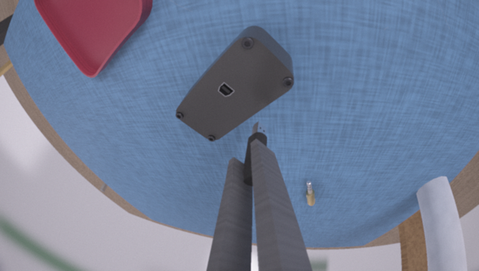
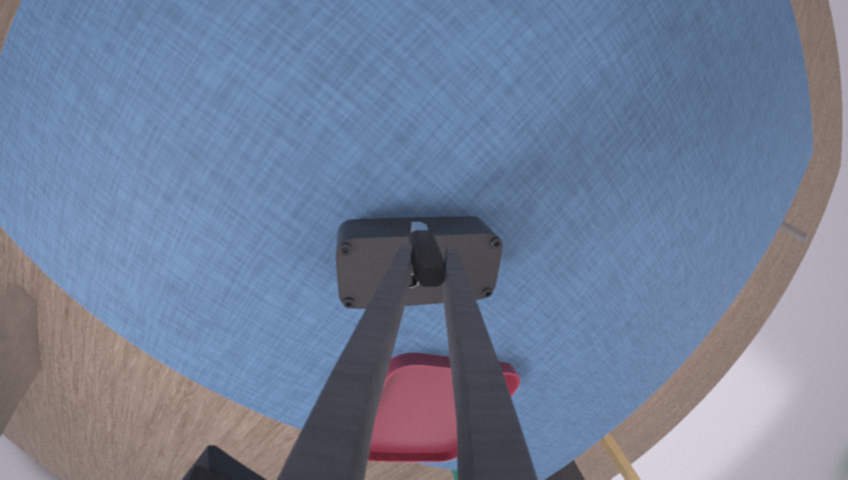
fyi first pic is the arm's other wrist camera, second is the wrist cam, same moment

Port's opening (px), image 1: (225, 90)
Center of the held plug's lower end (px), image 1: (258, 126)
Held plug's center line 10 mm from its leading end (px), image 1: (257, 136)
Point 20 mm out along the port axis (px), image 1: (217, 108)
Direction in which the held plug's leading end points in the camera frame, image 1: [0.14, -0.68, 0.72]
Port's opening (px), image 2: (410, 280)
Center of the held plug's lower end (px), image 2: (418, 229)
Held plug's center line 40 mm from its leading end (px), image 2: (429, 270)
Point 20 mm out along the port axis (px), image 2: (417, 301)
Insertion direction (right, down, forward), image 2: [-0.21, -0.42, 0.88]
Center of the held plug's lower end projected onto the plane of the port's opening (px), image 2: (416, 224)
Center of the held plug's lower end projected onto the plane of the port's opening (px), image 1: (260, 120)

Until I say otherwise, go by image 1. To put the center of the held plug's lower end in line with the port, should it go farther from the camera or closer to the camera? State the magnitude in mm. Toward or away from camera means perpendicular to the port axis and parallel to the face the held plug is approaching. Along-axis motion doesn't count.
Closer, 17.7 mm

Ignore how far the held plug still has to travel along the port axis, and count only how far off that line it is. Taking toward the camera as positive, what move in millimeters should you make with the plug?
17.7 mm

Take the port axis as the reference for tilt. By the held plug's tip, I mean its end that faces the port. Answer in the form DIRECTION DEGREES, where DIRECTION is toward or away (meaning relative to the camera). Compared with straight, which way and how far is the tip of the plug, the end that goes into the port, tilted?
away 5

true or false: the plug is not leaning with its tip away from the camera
false

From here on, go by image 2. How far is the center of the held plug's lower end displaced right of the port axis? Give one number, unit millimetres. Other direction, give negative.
13.9

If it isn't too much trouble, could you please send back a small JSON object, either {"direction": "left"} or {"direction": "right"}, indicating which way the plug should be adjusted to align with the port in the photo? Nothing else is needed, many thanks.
{"direction": "left"}
